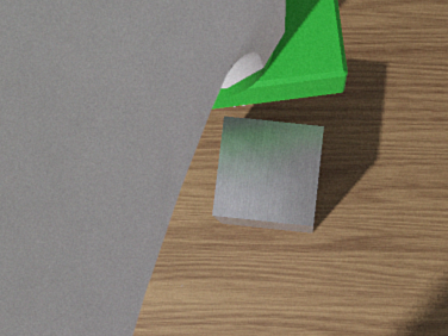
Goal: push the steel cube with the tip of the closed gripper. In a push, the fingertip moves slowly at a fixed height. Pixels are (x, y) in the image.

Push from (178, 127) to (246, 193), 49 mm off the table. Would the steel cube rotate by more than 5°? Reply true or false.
true
